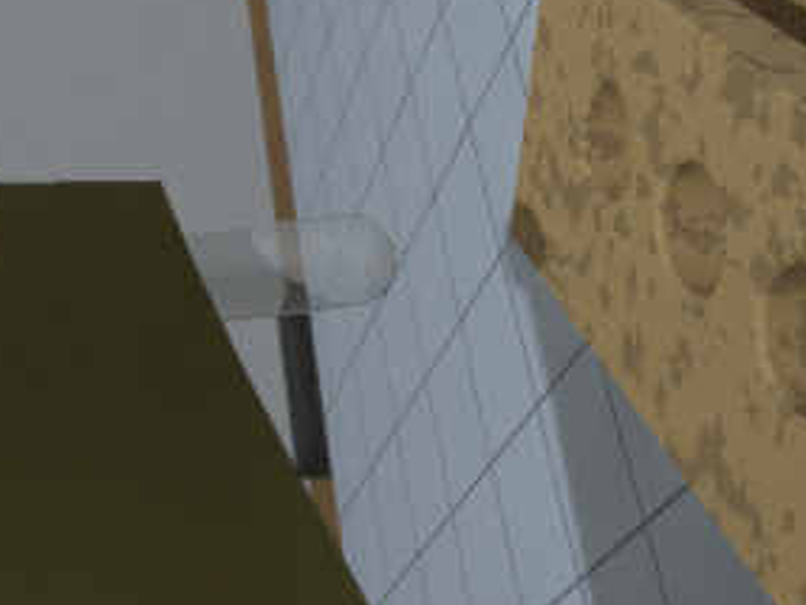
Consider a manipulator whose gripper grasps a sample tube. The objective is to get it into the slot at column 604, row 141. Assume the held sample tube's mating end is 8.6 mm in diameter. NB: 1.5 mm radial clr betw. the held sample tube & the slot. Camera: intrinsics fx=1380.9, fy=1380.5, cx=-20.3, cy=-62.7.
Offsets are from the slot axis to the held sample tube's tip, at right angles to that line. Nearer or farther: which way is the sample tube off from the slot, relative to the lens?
Nearer
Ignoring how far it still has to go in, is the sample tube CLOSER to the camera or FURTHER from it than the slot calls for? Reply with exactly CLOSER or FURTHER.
CLOSER
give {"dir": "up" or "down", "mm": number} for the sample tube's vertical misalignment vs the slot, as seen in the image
{"dir": "down", "mm": 11.1}
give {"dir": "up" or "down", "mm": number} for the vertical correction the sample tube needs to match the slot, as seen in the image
{"dir": "up", "mm": 11.1}
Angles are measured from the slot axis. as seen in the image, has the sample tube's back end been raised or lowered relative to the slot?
it's been lowered.
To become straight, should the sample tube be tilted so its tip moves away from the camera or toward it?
It should be tilted so its tip moves away from the camera.
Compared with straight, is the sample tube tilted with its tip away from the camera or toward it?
It's tilted with its tip toward the camera.
